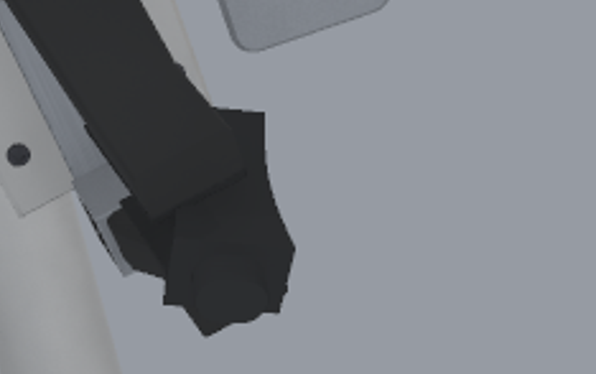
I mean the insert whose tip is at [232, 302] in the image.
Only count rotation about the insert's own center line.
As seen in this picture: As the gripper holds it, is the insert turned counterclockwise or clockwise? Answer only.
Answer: Clockwise
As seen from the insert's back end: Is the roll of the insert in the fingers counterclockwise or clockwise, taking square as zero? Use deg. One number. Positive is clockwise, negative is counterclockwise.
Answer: -27
